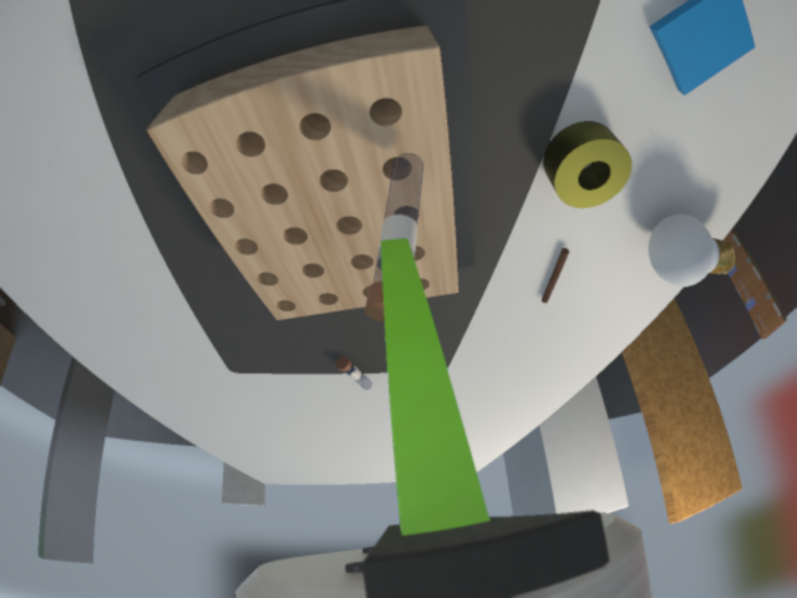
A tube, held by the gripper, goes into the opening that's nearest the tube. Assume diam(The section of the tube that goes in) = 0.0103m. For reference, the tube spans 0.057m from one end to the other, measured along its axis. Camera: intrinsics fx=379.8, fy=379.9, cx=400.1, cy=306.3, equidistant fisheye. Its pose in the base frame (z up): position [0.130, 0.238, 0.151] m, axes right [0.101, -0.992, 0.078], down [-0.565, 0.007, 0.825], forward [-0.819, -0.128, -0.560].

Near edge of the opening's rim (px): (395, 157)
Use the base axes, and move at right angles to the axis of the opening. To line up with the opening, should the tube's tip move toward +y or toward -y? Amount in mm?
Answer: 2.9 mm +y
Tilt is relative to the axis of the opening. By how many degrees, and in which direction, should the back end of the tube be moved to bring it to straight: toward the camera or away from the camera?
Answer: 7°, toward the camera
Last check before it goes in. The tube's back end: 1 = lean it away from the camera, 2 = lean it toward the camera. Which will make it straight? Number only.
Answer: 2
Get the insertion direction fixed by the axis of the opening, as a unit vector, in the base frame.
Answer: [0.00, 0.00, -1.00]
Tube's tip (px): (409, 162)
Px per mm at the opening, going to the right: 2.7
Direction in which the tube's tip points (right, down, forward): [0.11, -0.90, 0.43]
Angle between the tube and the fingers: 15°
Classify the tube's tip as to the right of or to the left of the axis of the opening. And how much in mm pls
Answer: 4.5 mm right
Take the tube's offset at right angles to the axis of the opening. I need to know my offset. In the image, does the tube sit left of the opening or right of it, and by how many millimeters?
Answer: Right of it, 4.5 mm
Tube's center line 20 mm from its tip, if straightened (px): (415, 199)
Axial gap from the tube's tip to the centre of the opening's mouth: 6.7 mm
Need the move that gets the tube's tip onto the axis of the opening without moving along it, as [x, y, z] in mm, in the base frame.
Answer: [-7.4, 2.9, 0.0]
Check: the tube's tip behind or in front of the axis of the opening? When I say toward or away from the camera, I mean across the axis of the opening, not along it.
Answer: In front
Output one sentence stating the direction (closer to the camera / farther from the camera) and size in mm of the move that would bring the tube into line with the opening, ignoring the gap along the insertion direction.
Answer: Move it 6.5 mm farther from the camera.
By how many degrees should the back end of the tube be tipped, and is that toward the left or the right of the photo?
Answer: 12°, toward the right.
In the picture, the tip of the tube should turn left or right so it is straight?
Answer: left
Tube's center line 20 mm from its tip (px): (402, 205)
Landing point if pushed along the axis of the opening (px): (407, 152)
